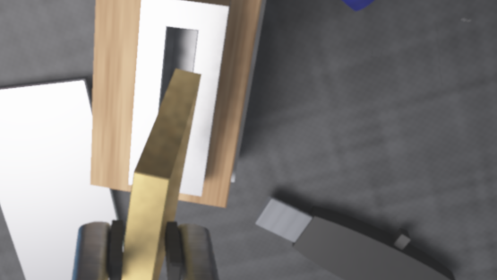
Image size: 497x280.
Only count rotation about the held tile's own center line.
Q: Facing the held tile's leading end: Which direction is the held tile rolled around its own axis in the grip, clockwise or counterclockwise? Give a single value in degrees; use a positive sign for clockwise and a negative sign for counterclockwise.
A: -4
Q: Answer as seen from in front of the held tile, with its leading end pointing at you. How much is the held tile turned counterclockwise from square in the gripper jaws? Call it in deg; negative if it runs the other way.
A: 4
